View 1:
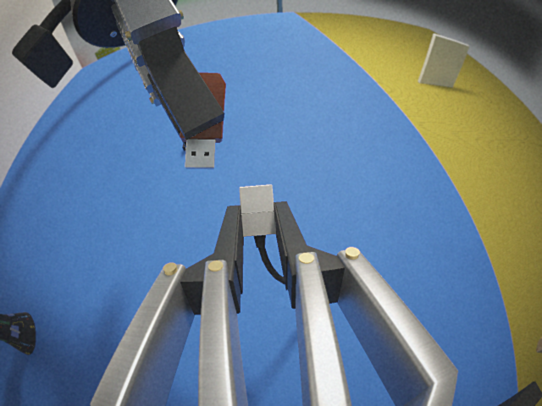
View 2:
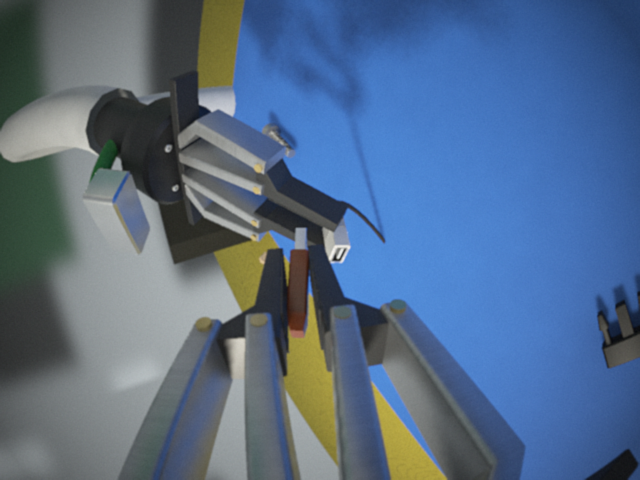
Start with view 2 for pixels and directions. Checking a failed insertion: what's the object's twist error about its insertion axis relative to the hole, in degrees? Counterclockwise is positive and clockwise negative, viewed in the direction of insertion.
11.6°
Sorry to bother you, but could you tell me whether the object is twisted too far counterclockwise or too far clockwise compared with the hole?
Counterclockwise
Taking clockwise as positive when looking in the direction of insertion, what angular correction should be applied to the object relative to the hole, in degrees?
11.6°
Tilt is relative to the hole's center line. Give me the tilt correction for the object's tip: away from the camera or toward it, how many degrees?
Away from the camera, 2.9°
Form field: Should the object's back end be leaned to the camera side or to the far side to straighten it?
The back end should be leaned 2.9° to the camera side.
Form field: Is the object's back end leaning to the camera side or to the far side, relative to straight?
The back end leans 2.9° to the far side.
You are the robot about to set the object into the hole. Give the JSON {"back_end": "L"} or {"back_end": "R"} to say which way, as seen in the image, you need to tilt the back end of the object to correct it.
{"back_end": "R"}
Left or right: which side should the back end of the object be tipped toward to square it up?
Right
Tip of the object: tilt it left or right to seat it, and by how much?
Left by 7.5°
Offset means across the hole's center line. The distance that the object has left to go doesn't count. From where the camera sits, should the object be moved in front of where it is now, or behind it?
behind
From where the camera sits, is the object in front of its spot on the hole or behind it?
in front
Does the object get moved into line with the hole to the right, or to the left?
right
